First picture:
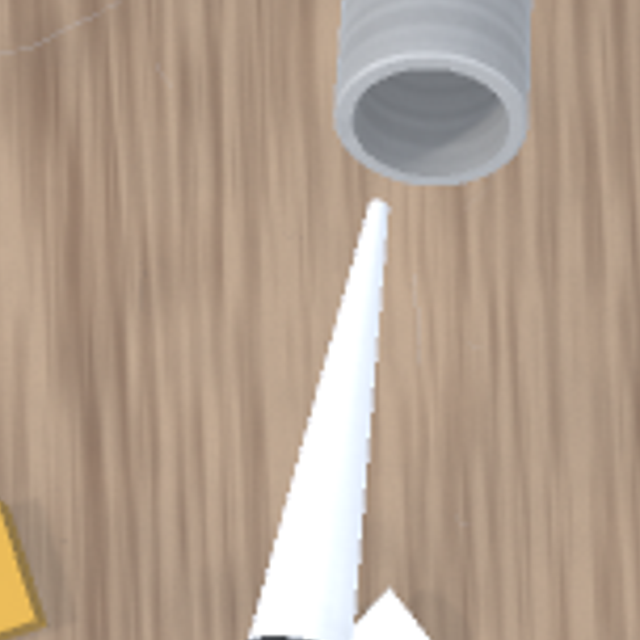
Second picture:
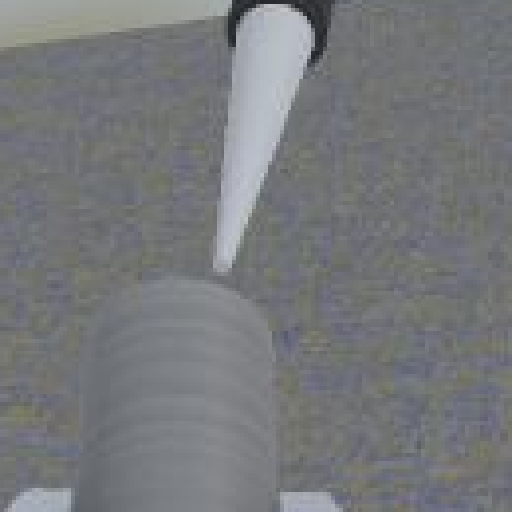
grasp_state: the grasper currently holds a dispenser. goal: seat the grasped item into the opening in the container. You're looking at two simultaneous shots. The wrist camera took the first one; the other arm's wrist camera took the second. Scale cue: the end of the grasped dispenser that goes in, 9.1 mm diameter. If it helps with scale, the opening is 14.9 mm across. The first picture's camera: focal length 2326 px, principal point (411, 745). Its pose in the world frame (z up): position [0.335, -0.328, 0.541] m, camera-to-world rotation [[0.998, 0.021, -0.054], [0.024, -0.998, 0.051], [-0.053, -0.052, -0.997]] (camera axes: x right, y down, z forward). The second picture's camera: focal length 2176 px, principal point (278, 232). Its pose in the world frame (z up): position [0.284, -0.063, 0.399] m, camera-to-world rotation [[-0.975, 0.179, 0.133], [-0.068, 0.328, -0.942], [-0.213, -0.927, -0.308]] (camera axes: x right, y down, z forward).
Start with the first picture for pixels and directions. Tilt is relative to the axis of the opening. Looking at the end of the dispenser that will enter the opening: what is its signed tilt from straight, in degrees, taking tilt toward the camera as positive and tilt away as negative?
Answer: 8°
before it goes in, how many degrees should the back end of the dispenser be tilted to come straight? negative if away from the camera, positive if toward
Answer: +8°
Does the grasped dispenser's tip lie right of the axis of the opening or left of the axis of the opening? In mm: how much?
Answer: left, 4 mm
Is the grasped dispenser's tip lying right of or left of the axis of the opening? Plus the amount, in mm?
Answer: left, 4 mm
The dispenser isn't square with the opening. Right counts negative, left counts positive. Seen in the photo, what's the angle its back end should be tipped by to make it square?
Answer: -6°
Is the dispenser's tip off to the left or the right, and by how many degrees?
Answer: The right, 6°
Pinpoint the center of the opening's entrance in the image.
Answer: (430, 124)
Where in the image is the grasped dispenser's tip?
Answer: (379, 205)
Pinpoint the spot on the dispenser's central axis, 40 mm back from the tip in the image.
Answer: (307, 605)
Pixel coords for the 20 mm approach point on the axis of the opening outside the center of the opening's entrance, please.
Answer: (422, 296)
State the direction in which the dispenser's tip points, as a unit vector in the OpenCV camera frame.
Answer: [0.15, -0.94, 0.31]
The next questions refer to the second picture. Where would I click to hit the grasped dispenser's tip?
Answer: (221, 266)
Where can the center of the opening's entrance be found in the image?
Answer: (178, 343)
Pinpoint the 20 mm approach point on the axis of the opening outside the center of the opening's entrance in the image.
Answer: (180, 207)
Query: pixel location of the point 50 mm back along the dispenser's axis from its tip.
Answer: (280, 15)
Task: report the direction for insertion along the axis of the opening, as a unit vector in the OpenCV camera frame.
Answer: [0.02, 0.67, -0.74]
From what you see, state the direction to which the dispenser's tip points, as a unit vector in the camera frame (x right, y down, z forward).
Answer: [-0.12, 0.58, -0.80]
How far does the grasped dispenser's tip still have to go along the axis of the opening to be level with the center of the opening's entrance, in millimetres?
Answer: 10 mm
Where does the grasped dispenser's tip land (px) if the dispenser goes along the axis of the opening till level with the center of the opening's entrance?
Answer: (222, 335)
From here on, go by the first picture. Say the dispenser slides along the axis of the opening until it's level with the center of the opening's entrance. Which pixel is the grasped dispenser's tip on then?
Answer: (384, 123)
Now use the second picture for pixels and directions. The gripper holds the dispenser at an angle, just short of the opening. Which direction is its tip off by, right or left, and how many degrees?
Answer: Left, 8 degrees
